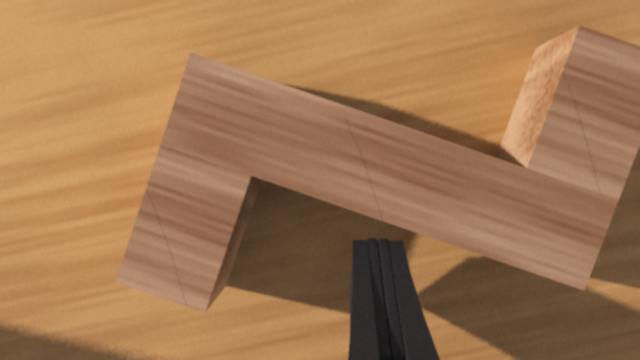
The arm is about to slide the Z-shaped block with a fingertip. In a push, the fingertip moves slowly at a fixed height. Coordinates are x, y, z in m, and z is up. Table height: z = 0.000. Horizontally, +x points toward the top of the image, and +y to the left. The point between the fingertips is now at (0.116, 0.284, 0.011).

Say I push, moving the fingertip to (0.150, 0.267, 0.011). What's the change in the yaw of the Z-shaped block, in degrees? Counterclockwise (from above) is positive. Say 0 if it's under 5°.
24
